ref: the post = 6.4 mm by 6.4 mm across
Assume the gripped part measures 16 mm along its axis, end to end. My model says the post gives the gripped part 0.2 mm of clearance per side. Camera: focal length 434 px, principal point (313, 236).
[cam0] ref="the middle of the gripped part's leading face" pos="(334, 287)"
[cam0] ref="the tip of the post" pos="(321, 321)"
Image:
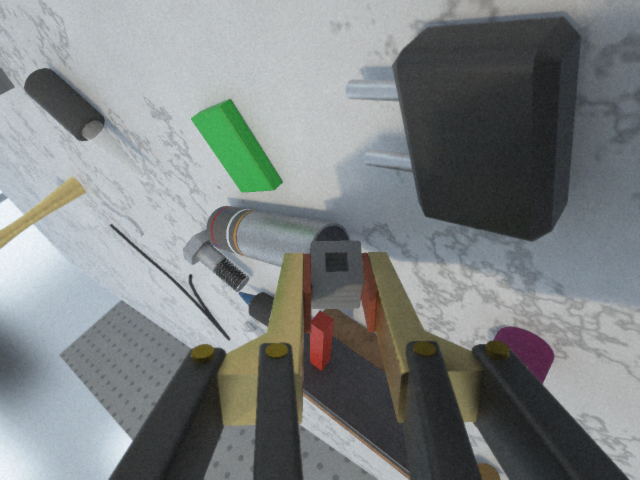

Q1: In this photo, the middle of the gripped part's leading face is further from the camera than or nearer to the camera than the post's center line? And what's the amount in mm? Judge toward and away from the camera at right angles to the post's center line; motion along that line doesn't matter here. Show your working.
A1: Leading end at (334, 287), post at (321, 321)
Gap along the axis ≈ 19.3 mm
Pushed straight on, it lands at (332, 313)
Its miss has a component of 8.8 px further from the camera
Scale that way ≈ 2.5 px/mm
Offset = 8.8 / 2.5 = 3.5 mm
So: Further, 3.5 mm
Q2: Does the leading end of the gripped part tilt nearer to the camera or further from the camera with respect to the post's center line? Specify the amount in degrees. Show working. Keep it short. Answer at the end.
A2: If it were straight, the gripped part would be seen about 29° from end-on
It's seen about 29° from end-on
Its rear end leans 29 - 29 = 0°
So: 0°
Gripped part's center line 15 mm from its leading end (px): (336, 264)
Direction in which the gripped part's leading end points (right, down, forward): [0.00, 0.58, 0.82]
